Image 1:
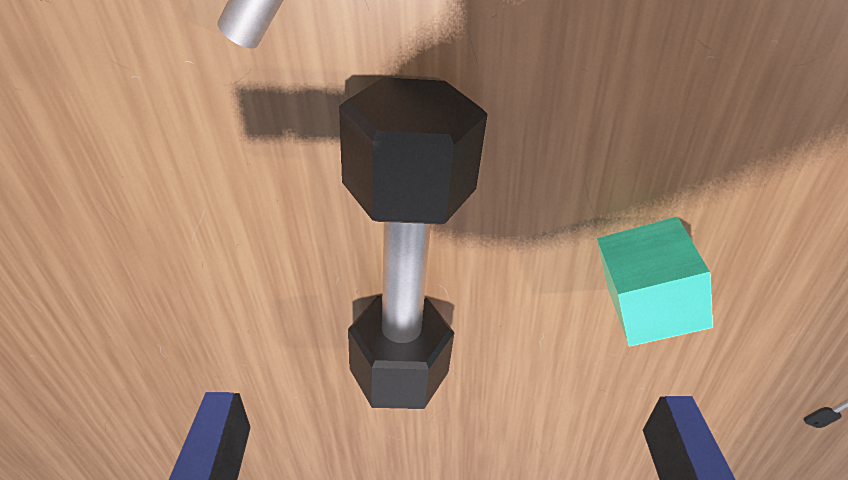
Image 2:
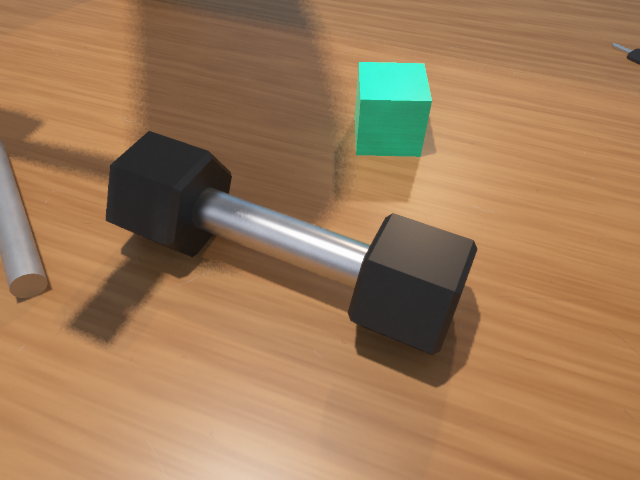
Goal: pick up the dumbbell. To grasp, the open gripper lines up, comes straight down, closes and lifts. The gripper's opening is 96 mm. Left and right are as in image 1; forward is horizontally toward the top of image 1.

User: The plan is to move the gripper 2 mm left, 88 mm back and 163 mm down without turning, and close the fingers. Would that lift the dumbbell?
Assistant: Yes.

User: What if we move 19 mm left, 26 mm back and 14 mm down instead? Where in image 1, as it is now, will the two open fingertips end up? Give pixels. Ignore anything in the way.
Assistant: [210, 418] and [545, 420]

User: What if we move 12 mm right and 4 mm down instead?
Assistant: [298, 393] and [692, 397]

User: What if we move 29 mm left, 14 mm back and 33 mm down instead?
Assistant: [183, 339] and [505, 342]
